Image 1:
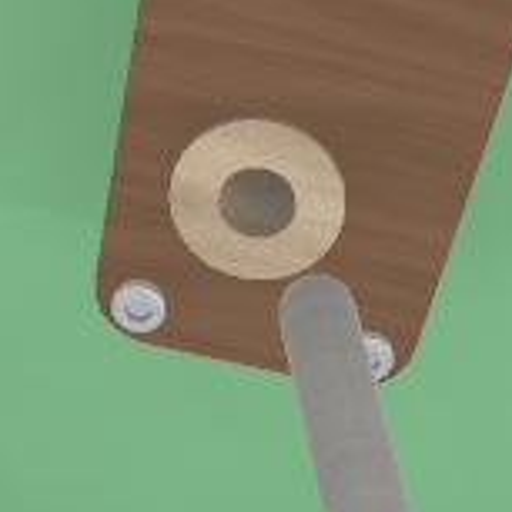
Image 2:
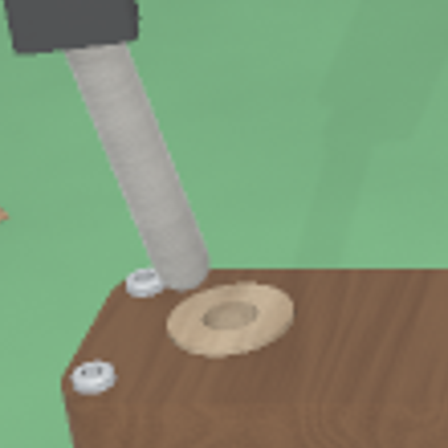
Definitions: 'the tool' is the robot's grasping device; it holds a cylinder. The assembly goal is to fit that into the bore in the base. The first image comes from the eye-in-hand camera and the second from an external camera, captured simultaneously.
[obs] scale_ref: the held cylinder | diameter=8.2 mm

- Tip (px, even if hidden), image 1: (311, 288)
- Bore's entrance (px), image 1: (257, 203)
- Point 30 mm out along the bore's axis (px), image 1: (242, 357)
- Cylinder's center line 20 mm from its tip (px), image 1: (343, 418)
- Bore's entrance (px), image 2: (230, 315)
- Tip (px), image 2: (190, 282)
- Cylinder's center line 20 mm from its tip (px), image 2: (149, 180)
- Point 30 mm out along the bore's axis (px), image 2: (202, 141)
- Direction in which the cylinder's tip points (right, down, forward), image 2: [0.20, 0.77, 0.61]
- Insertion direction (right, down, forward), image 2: [0.08, 0.89, 0.44]
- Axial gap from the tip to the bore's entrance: 10.1 mm
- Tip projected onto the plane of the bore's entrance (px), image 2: (199, 340)
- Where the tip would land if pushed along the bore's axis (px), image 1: (313, 241)
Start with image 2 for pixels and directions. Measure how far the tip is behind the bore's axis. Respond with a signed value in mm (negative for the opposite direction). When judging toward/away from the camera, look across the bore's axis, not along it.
-5.6
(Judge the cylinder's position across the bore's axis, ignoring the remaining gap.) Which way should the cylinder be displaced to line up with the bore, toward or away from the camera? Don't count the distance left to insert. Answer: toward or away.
away
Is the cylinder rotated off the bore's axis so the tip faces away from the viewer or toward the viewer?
Away
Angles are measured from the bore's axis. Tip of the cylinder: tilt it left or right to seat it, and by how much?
Left by 9°
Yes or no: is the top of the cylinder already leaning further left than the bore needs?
yes
